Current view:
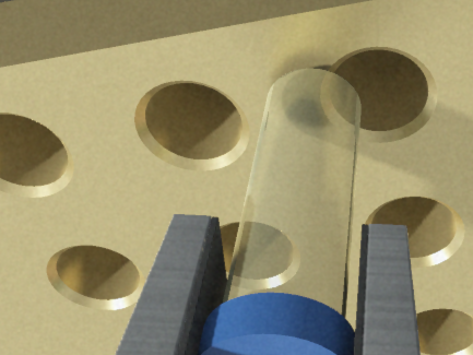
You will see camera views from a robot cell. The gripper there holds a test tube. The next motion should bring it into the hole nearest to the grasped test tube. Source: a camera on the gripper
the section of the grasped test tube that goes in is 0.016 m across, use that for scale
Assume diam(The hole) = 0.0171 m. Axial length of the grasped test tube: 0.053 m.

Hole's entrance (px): [378, 97]
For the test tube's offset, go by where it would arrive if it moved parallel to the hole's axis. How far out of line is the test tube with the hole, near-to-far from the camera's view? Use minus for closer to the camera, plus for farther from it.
+1.2 mm
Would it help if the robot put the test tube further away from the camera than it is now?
No
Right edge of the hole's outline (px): [428, 100]
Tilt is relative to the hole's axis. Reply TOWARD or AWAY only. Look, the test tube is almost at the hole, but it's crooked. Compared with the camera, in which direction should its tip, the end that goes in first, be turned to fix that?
AWAY
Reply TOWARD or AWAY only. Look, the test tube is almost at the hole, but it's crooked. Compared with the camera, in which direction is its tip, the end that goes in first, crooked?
TOWARD
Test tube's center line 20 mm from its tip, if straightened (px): [304, 180]
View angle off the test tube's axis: 39°
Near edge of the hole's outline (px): [383, 54]
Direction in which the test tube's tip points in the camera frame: [0.02, -0.67, 0.74]
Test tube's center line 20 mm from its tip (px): [302, 185]
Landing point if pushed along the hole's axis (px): [315, 97]
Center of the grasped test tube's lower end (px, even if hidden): [314, 102]
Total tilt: 3°
